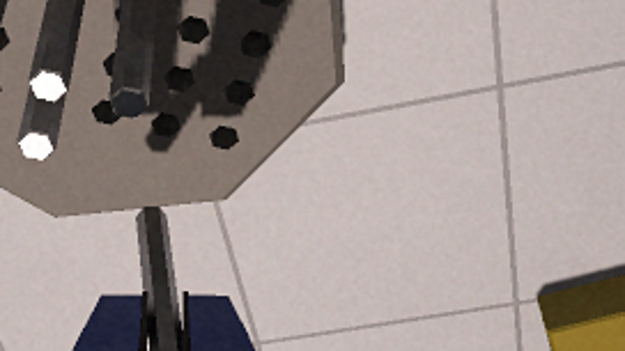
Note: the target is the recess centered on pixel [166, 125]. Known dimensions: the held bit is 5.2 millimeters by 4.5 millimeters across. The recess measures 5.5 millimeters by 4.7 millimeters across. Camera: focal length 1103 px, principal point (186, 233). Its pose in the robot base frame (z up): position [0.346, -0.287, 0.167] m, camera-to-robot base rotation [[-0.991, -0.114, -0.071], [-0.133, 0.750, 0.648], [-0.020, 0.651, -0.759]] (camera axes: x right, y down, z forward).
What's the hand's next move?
Tilt the held bit's rear end 6.8° to the left, pivoting on its tip. Twist it 12.9° clockwise, as seen from its rear end. Move the held bit 1.5 mm to the right and 8.5 mm toward the viewer. Then guide it straight in.

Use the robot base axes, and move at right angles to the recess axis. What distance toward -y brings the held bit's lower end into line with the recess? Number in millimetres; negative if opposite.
+8.6

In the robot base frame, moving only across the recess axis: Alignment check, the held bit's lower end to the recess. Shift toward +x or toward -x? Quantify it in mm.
-x, 1.0 mm

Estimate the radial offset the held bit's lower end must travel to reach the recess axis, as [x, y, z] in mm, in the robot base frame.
[-1.0, -8.6, 0.0]

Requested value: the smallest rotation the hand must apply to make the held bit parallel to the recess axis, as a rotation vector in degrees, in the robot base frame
[-1, 7, 0]

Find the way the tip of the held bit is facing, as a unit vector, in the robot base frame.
[0.12, 0.02, -0.99]

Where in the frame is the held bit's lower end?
(151, 215)

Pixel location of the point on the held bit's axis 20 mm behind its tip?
(160, 297)

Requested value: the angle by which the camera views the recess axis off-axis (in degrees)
35.1°

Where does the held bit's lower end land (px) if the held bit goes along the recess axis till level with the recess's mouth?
(154, 163)
